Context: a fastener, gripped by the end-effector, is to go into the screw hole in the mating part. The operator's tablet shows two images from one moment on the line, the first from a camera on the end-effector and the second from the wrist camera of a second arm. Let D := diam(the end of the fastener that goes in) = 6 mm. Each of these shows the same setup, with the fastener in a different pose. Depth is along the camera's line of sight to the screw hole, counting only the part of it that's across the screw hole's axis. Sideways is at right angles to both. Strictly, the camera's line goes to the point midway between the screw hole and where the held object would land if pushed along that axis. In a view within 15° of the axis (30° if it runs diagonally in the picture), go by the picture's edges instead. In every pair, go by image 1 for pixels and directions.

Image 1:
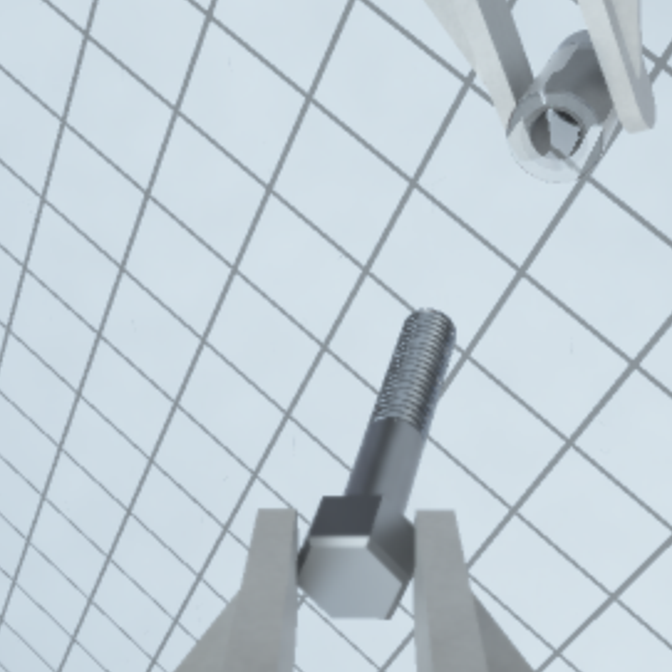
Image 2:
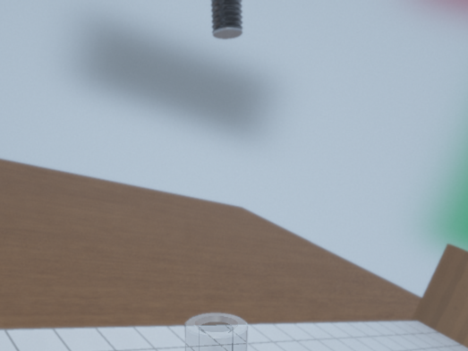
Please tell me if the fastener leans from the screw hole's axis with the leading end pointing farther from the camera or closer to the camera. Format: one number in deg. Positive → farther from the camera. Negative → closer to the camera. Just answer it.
-3.2
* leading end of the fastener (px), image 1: (430, 330)
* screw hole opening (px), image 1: (554, 137)
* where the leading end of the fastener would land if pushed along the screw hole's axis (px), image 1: (544, 144)
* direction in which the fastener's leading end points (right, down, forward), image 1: [0.22, -0.53, 0.82]

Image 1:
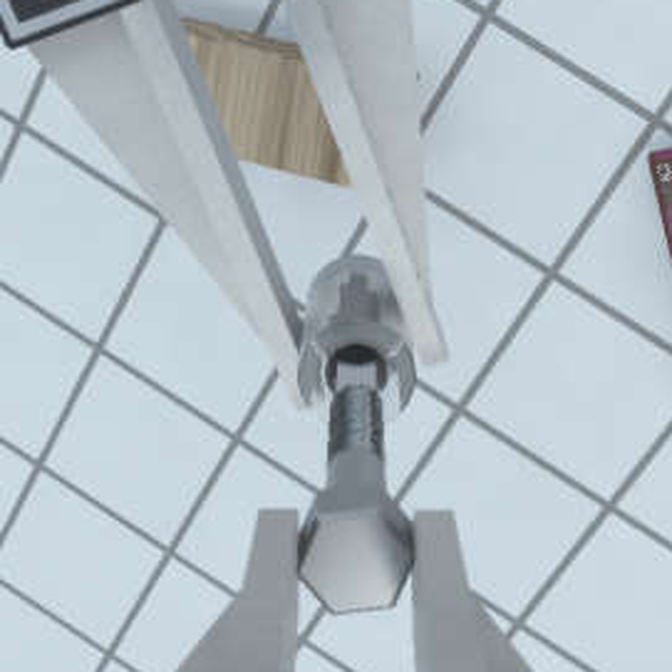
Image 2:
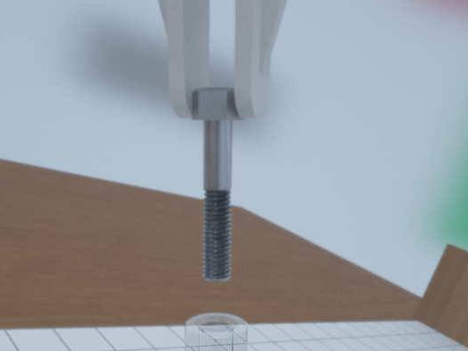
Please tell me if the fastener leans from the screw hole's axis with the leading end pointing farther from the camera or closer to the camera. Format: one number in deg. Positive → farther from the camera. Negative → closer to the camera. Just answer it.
0.0
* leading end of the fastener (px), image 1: (356, 408)
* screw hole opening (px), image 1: (356, 376)
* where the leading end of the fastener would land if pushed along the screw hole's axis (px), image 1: (356, 376)
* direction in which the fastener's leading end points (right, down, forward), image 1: [0.00, -0.26, 0.97]

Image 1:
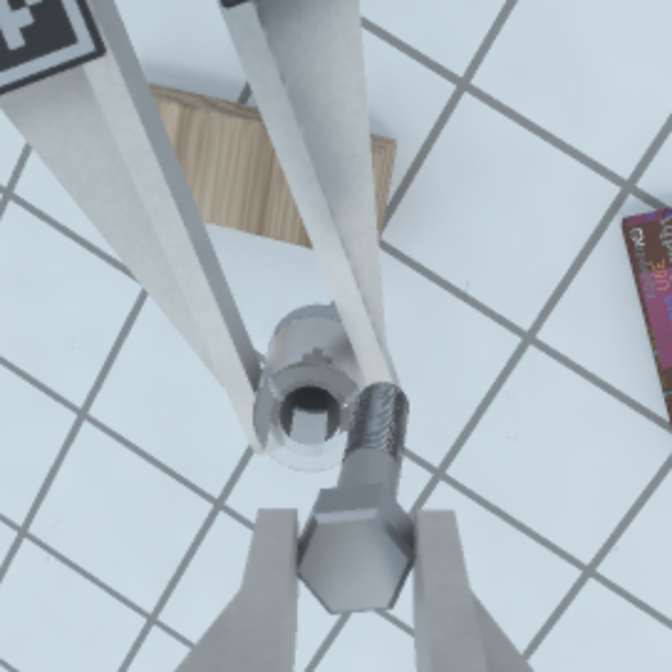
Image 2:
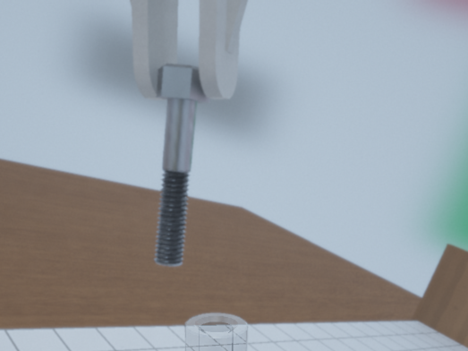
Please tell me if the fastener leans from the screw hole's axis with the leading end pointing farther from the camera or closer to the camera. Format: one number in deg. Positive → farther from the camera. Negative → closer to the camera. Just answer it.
-3.9
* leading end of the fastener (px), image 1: (382, 406)
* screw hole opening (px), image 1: (310, 418)
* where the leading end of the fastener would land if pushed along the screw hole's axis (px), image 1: (380, 371)
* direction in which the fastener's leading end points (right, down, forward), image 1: [0.08, -0.26, 0.96]

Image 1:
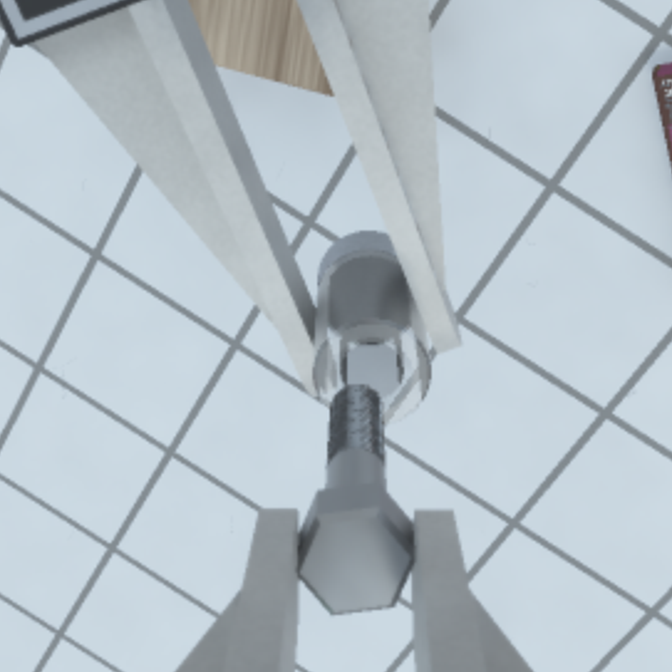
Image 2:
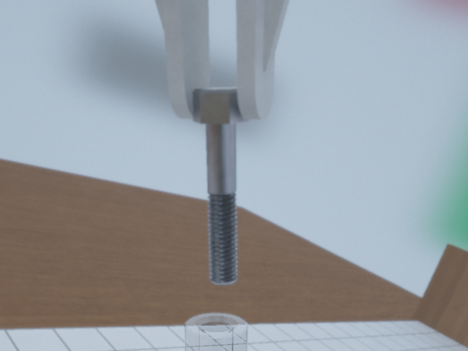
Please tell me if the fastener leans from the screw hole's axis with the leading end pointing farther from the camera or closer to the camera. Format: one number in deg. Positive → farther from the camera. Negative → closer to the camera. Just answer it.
6.1
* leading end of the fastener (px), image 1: (356, 408)
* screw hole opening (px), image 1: (372, 375)
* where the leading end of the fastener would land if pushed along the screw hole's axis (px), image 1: (356, 367)
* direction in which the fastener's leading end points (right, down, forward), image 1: [0.00, -0.26, 0.97]

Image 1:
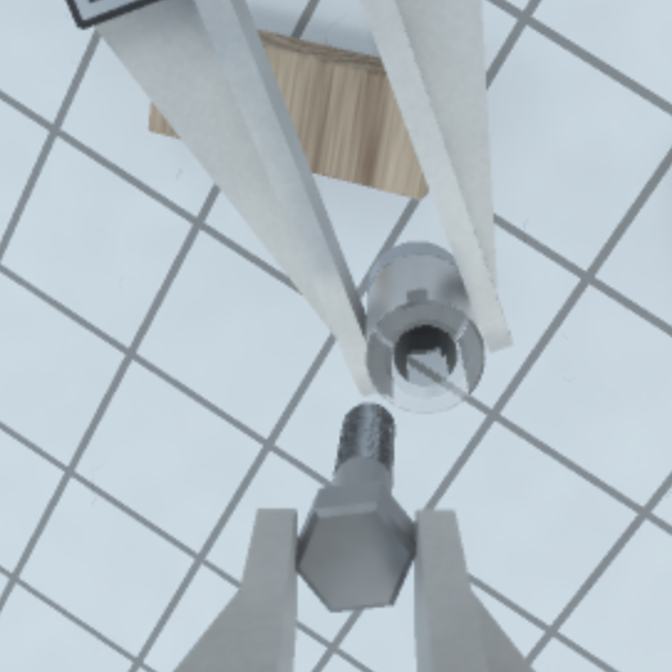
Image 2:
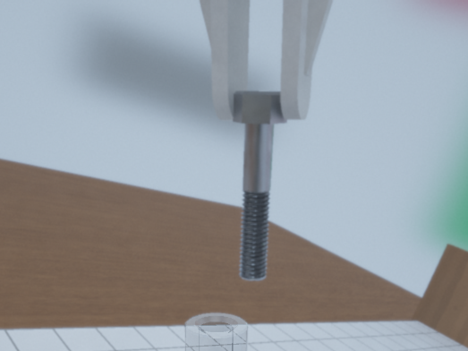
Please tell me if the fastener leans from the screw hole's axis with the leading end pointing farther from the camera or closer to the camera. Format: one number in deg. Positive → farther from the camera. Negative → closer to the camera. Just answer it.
3.2
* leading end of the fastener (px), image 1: (368, 427)
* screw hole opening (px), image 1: (425, 358)
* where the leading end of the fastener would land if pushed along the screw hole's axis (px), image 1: (369, 397)
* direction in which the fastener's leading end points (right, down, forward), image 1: [0.03, -0.19, 0.98]

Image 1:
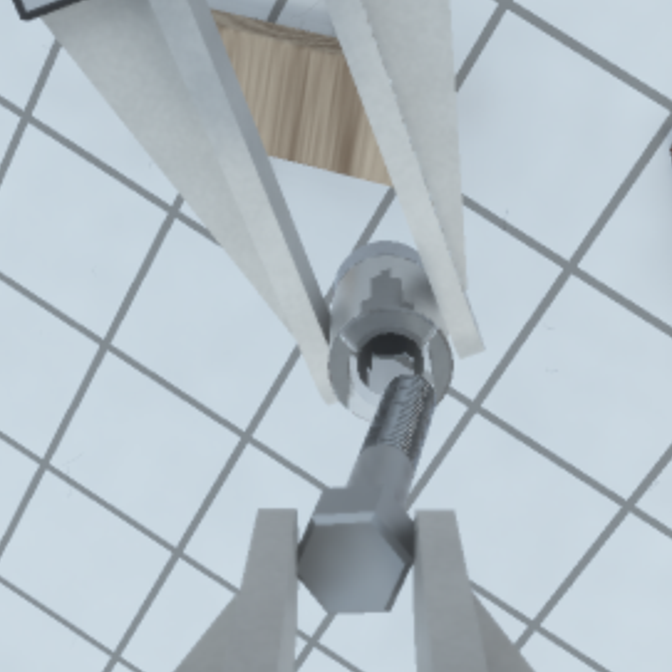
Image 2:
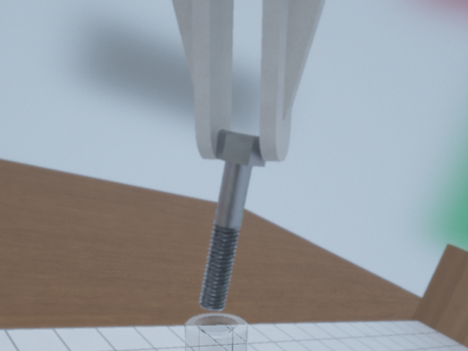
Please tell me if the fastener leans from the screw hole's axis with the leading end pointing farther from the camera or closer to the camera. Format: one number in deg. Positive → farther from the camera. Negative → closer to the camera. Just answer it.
-1.6
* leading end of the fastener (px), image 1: (410, 398)
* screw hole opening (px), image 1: (390, 367)
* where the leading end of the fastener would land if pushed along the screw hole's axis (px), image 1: (409, 389)
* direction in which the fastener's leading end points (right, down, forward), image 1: [0.16, -0.29, 0.94]
